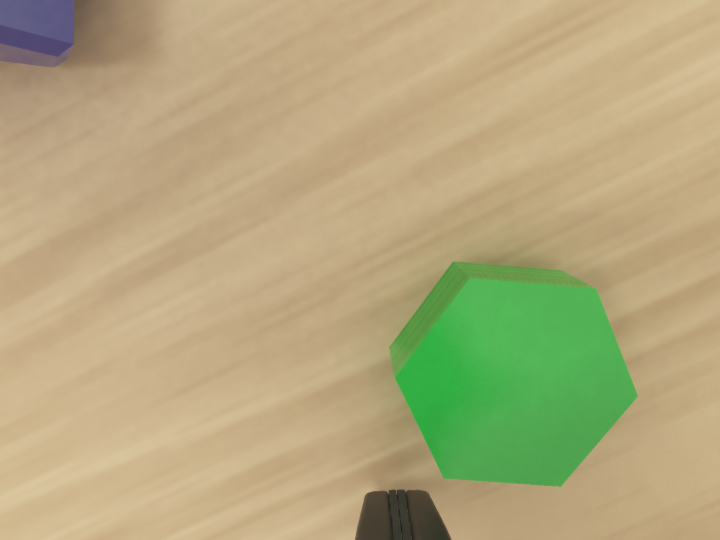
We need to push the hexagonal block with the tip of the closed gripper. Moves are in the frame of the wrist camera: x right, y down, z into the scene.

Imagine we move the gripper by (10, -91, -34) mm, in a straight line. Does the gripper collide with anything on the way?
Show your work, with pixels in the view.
Path of the gripper's tip: (396, 496) to (450, 175)
Height above the table: 6 mm to 21 mm
After 13 mm, a finger hits the hexagonal block at (443, 477).
Answer: Yes.
